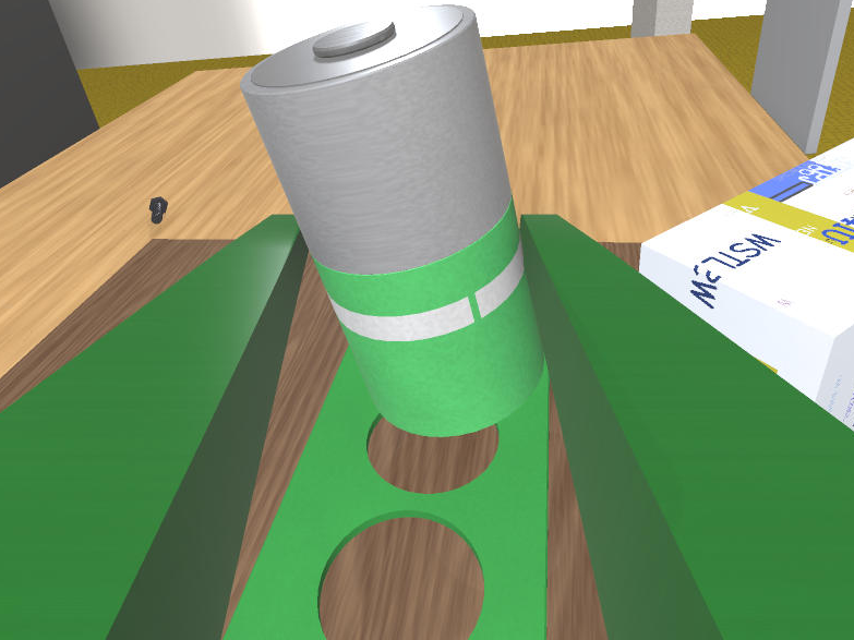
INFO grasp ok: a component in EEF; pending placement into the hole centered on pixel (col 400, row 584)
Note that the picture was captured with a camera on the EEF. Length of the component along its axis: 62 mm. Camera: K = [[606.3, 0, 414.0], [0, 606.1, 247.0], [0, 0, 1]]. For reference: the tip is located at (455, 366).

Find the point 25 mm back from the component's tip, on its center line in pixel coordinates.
(421, 258)
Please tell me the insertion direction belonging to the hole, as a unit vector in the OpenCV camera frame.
[0.12, 0.85, 0.51]
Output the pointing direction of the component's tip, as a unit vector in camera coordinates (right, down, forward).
[0.26, 0.82, 0.51]
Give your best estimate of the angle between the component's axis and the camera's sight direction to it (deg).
47.4
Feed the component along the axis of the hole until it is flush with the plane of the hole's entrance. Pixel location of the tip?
(471, 509)
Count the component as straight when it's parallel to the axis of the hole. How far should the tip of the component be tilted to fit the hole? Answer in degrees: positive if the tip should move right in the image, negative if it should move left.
-8.2°
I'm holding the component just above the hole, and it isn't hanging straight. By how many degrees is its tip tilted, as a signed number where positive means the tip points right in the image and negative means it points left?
8.2°
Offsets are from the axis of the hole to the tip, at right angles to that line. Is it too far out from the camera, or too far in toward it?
Too far out from the camera, 13.8 mm.
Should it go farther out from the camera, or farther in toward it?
Farther in toward the camera, 13.8 mm.
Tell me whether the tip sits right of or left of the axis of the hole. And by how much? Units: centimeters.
1.74 cm right
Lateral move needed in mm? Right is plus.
-17.4 mm
